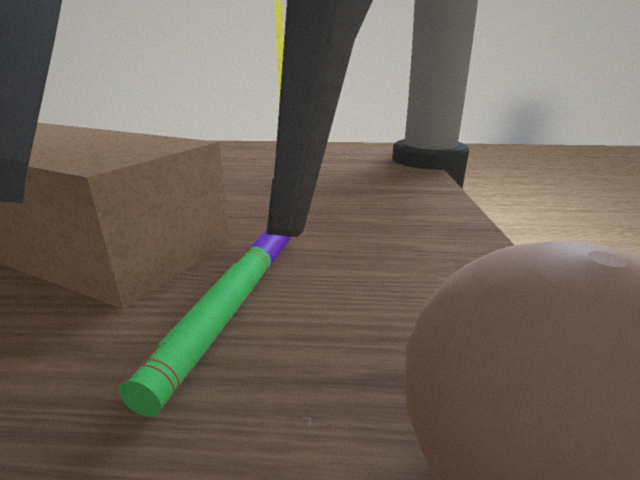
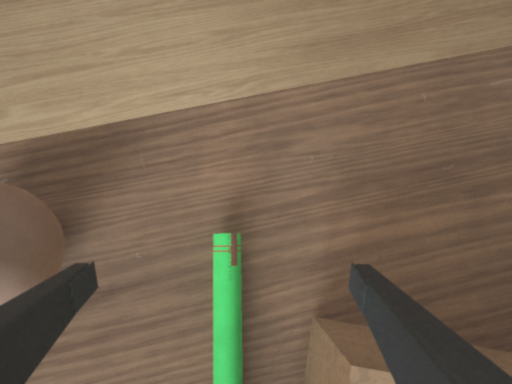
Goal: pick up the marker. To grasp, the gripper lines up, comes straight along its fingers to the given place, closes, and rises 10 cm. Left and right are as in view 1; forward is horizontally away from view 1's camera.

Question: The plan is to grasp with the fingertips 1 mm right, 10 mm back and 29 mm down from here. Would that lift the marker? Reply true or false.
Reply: false
